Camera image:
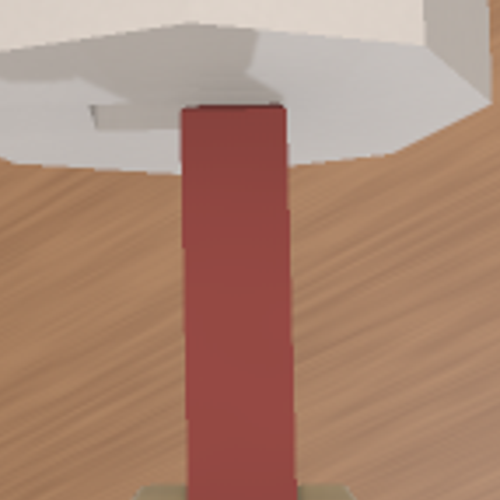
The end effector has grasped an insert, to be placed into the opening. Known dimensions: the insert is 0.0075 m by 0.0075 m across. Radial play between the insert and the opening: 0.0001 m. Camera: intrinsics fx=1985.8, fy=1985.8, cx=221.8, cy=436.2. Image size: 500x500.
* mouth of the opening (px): (146, 117)
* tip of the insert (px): (233, 117)
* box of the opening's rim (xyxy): [88, 101, 200, 131]
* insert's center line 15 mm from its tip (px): (238, 322)
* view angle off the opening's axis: 76°
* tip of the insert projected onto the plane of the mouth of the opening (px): (233, 112)

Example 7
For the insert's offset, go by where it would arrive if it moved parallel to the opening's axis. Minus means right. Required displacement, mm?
6.3 mm

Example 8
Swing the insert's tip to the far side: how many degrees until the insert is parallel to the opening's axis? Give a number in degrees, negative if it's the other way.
-1

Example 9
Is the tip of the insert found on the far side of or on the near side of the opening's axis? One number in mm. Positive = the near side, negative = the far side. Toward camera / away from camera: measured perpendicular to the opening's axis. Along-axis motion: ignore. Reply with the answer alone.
0.9
